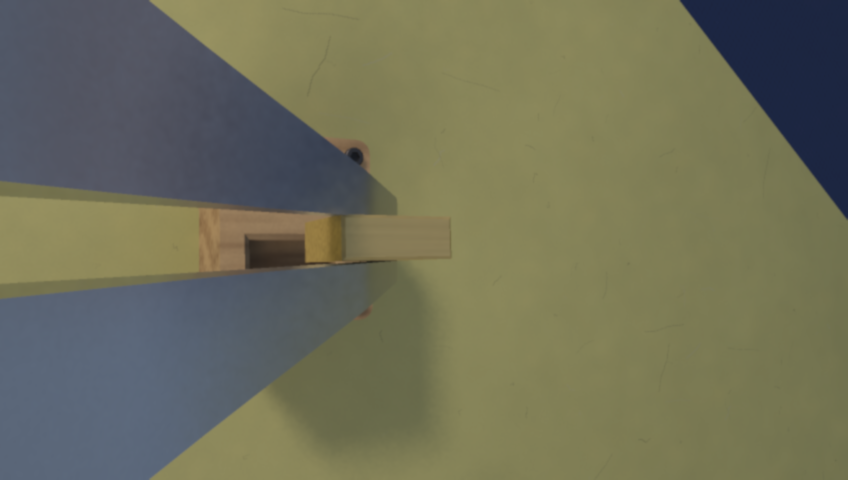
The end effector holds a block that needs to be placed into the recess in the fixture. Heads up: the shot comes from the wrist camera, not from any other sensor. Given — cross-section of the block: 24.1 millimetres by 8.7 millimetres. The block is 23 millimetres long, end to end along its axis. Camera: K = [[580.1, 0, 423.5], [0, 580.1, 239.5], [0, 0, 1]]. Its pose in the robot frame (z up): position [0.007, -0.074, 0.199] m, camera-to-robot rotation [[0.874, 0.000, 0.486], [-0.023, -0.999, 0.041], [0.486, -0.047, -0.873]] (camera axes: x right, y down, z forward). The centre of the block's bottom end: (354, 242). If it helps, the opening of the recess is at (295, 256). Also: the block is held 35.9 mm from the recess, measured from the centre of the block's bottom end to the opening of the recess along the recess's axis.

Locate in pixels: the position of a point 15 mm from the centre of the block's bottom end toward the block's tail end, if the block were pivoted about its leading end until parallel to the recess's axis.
(382, 239)
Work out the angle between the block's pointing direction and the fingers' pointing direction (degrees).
52
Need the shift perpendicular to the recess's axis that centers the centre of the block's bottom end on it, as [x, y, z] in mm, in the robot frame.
[-3.3, -2.3, 0.0]
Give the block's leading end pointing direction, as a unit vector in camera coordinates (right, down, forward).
[-0.49, 0.05, 0.87]
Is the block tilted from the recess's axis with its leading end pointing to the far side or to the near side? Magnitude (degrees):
0°
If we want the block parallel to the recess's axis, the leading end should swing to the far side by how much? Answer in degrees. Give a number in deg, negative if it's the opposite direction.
0
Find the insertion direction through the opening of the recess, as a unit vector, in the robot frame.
[0.00, 0.00, -1.00]
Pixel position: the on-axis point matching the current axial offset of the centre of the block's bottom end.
(341, 252)
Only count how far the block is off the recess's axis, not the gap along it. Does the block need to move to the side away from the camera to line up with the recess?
No
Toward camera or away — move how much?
3.5 mm toward the camera.
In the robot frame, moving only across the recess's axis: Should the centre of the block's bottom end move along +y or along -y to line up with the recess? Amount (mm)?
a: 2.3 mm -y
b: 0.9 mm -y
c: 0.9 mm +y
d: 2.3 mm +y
a
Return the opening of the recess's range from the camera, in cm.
16.8 cm
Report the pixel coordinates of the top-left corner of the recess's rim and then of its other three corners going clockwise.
(250, 239), (337, 239), (337, 272), (250, 274)
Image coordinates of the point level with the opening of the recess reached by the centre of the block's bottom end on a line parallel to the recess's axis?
(306, 247)
